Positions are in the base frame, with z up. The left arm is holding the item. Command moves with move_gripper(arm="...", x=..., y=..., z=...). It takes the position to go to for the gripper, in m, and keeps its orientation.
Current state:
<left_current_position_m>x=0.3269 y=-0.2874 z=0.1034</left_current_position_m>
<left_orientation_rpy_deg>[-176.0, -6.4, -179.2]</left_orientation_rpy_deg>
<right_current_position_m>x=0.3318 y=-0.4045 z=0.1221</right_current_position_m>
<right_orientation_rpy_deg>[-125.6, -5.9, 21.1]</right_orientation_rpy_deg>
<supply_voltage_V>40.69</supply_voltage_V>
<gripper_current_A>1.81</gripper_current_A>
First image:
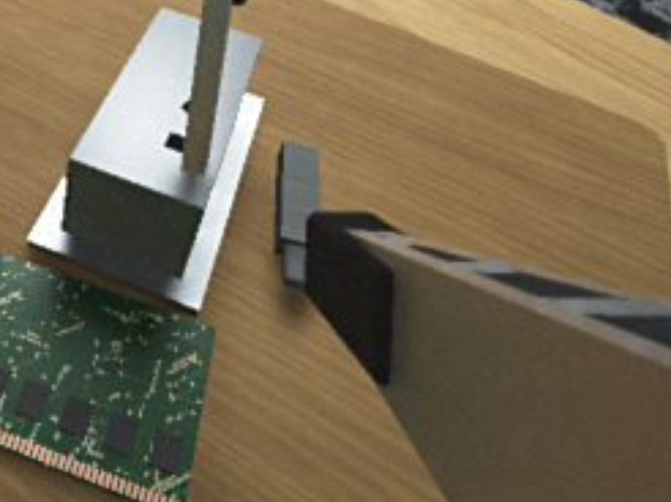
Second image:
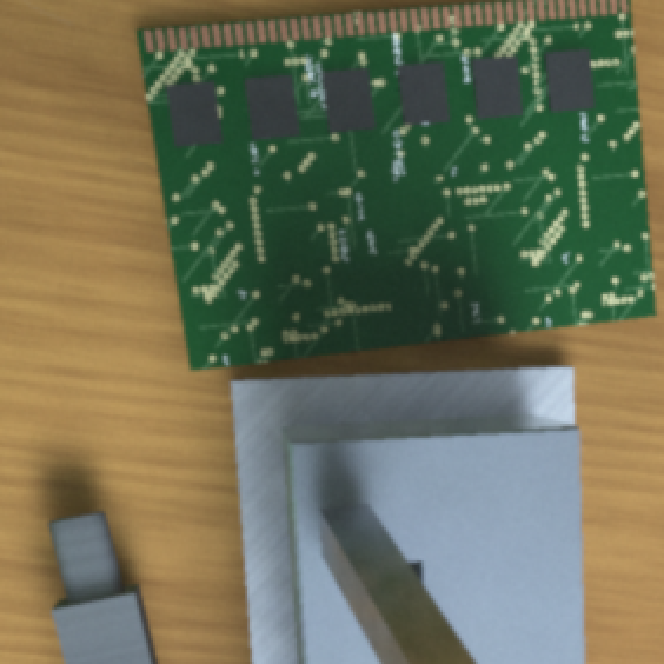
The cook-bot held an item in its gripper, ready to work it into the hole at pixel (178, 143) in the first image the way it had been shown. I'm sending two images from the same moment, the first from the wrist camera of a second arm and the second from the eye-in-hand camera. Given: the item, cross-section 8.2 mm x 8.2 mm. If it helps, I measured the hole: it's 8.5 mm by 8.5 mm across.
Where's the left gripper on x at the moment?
0.3269 m
